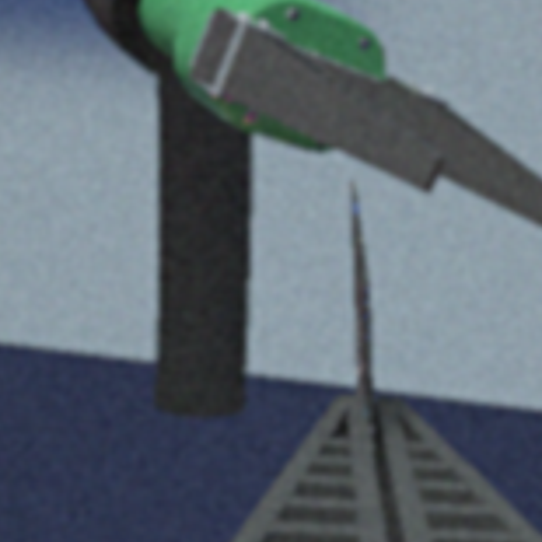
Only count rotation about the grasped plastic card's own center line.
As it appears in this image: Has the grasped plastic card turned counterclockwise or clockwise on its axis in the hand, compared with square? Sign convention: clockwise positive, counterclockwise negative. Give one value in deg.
-5
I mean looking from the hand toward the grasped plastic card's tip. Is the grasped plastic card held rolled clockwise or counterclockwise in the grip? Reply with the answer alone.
Counterclockwise
